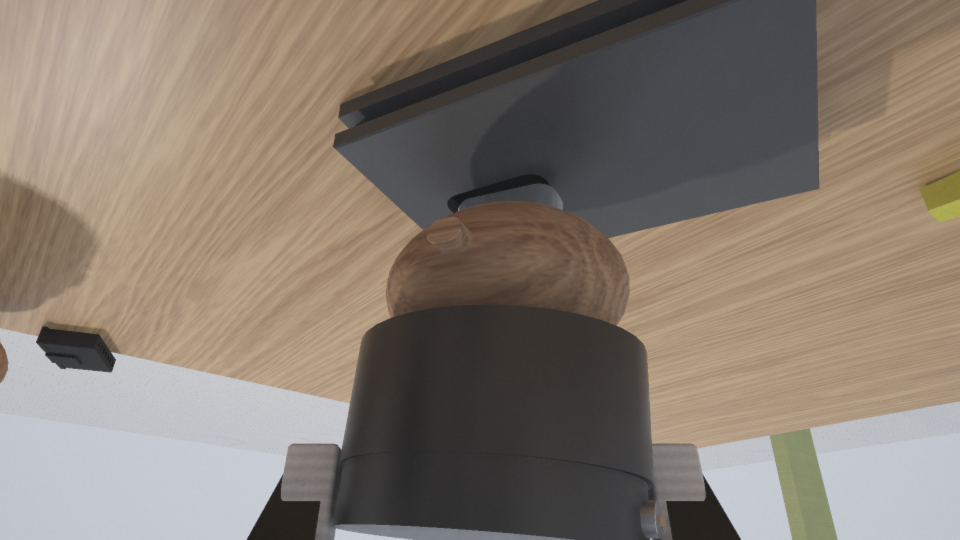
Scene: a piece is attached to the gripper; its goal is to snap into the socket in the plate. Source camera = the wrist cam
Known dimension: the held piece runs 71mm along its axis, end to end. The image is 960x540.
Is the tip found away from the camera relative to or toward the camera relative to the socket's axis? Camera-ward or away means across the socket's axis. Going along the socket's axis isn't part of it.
toward
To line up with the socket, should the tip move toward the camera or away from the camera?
away
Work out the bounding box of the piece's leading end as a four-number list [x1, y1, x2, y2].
[461, 183, 559, 220]
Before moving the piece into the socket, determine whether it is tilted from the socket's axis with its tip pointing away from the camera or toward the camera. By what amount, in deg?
1.5° toward
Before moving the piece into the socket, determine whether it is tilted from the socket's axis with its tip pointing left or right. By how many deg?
3.7° right
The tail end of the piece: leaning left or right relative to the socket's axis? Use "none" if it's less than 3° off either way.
left
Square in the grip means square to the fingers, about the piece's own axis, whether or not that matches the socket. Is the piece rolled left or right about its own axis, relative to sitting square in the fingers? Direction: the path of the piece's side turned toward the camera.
left
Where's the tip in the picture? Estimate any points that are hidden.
(509, 202)
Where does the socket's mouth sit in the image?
(498, 198)
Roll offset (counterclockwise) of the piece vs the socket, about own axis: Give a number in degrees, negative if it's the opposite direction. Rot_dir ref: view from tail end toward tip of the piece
-0.3
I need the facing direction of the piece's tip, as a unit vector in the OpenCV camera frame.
[0.08, -0.89, 0.46]
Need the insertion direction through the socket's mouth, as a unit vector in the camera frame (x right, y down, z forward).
[0.02, -0.88, 0.48]
